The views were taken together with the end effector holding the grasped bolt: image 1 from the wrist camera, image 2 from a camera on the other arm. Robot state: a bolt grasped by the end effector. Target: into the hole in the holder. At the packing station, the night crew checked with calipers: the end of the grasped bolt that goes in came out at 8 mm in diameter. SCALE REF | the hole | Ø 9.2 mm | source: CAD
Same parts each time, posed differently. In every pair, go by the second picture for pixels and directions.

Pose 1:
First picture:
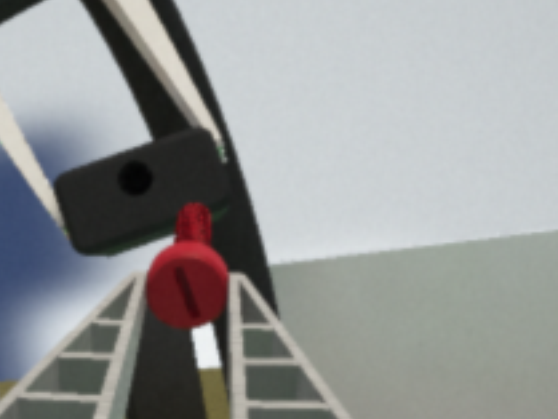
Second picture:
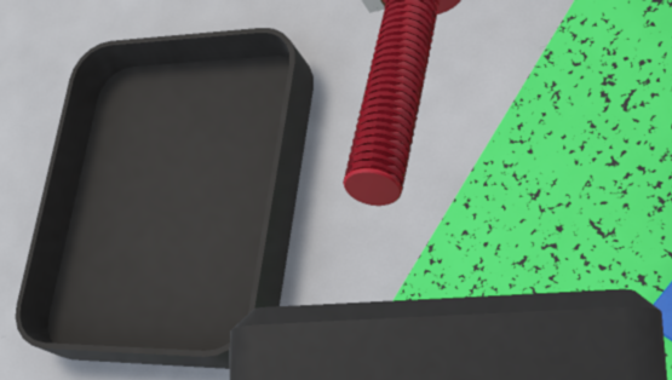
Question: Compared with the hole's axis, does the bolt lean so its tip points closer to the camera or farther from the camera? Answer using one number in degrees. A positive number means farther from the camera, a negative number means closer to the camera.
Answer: -17.1

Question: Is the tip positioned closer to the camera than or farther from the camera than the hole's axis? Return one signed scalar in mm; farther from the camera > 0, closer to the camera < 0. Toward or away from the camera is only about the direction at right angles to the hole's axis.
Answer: 16.9
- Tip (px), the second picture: [372, 189]
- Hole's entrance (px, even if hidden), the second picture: [447, 309]
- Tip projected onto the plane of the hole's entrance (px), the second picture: [374, 338]

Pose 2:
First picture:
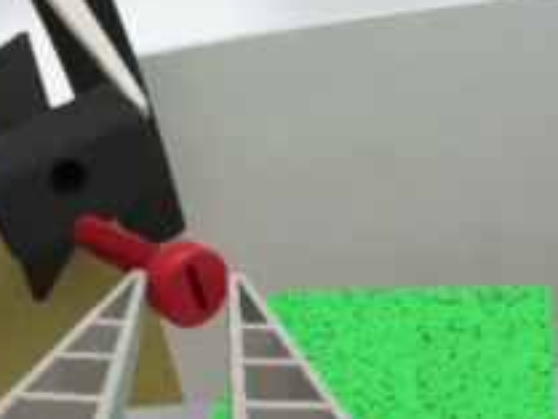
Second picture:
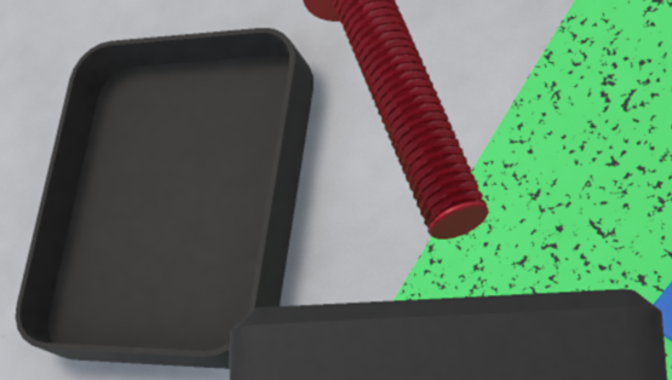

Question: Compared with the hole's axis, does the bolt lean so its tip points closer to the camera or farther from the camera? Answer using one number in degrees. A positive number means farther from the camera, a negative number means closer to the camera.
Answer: -9.3

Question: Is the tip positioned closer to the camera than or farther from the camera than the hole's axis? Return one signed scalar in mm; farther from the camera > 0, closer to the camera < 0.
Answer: 10.0
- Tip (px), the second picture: [459, 223]
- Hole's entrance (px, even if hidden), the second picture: [447, 309]
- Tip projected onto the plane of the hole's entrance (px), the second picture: [463, 325]

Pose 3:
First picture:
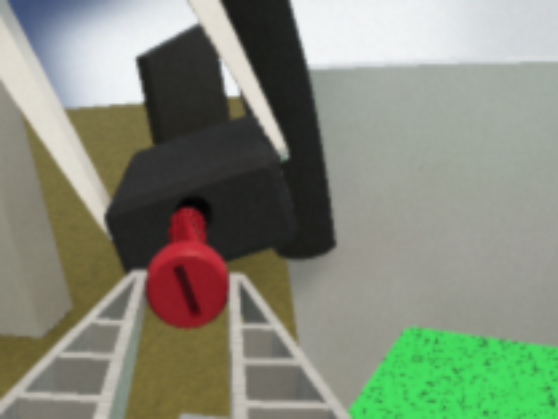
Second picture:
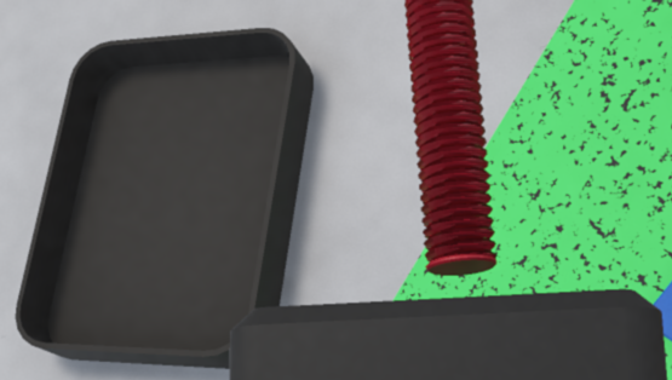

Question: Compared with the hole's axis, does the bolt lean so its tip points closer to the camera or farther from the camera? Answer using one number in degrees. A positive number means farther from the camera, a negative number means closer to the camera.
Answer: 0.8

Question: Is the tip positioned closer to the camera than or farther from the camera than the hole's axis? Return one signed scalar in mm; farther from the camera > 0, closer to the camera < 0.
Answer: 0.4
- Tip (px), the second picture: [461, 268]
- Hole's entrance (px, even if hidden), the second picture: [447, 309]
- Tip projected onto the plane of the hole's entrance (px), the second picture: [463, 309]
